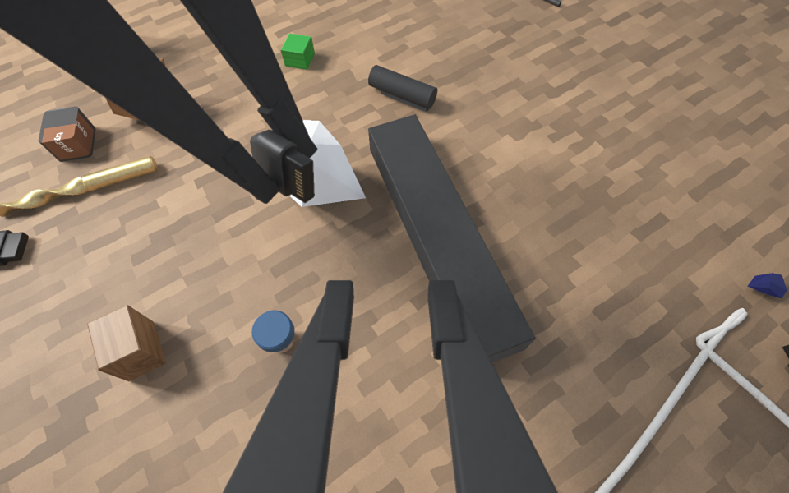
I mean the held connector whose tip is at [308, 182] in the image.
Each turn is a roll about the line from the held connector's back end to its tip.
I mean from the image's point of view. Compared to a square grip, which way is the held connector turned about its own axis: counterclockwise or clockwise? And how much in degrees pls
clockwise, 22°
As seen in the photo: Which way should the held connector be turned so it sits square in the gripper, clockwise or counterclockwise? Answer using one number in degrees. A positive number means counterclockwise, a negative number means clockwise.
22
